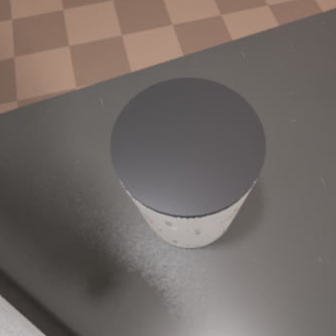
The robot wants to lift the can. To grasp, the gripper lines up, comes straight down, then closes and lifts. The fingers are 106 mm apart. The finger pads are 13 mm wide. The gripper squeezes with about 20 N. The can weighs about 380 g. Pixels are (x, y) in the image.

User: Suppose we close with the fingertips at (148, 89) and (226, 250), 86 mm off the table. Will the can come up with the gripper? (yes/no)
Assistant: yes
